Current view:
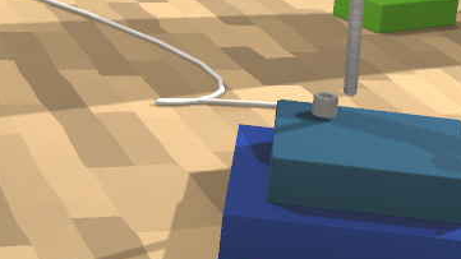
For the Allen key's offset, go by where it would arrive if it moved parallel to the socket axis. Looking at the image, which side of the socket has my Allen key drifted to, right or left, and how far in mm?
Right, 8 mm

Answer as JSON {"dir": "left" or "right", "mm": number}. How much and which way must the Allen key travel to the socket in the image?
{"dir": "left", "mm": 8}

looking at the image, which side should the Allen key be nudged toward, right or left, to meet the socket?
left

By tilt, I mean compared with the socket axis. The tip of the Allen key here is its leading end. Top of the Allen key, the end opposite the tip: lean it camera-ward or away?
Away

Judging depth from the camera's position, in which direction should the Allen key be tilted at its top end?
Away from the camera's position

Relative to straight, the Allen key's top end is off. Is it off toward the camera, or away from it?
toward

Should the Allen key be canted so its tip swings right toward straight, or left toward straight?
Left
